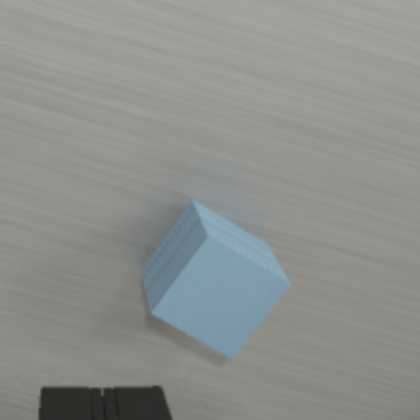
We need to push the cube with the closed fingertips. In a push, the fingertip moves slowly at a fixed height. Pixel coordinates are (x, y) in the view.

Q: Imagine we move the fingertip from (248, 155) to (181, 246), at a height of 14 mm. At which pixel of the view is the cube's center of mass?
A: (211, 277)

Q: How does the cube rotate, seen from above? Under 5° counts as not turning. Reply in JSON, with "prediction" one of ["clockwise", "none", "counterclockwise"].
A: {"prediction": "counterclockwise"}
